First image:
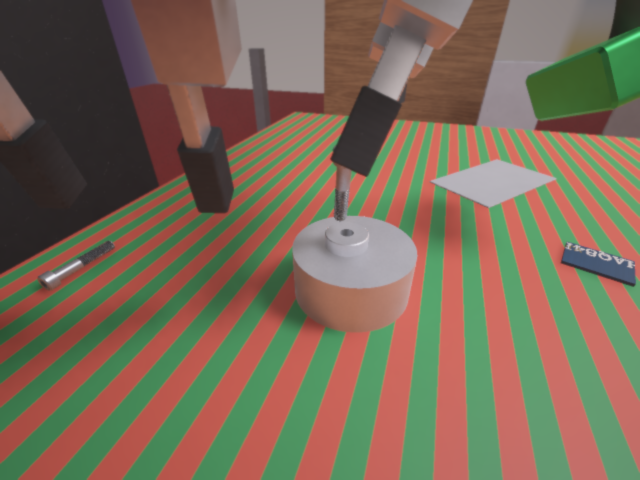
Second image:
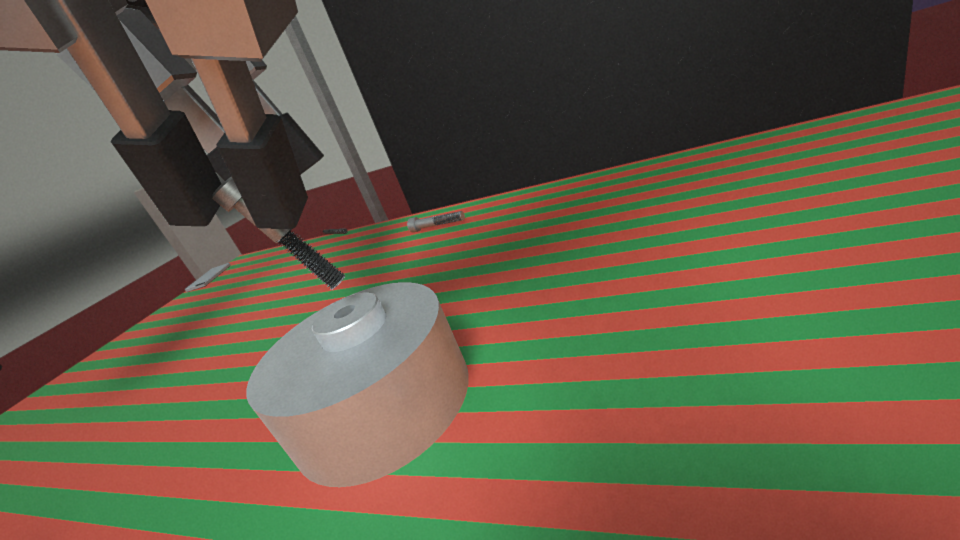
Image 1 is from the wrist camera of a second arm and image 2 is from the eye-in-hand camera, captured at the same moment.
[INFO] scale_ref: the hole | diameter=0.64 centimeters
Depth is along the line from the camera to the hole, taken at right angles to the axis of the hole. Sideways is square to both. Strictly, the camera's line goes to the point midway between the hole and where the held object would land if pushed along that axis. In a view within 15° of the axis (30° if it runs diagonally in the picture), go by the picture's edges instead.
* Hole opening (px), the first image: [346, 232]
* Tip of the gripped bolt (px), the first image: [340, 216]
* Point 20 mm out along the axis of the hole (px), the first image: [348, 193]
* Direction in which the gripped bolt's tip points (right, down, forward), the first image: [0.00, 0.56, 0.83]
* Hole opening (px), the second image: [344, 311]
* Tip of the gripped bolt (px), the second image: [338, 282]
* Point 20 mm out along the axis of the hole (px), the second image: [311, 251]
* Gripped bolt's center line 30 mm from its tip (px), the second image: [250, 207]
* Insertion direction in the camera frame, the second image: [0.32, 0.85, 0.42]
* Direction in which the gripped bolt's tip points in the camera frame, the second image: [0.64, 0.67, 0.36]
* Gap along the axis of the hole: 8 mm
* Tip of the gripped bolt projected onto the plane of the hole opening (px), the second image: [350, 304]
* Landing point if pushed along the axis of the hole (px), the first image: [339, 231]

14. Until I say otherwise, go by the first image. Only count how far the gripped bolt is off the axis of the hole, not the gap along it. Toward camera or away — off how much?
1 mm away from the camera.

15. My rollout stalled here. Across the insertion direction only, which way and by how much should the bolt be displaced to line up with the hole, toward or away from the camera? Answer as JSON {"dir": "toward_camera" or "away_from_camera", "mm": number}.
{"dir": "toward_camera", "mm": 1}

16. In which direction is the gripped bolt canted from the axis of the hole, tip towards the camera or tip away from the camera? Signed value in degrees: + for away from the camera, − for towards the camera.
22

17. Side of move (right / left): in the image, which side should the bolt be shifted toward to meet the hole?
Right
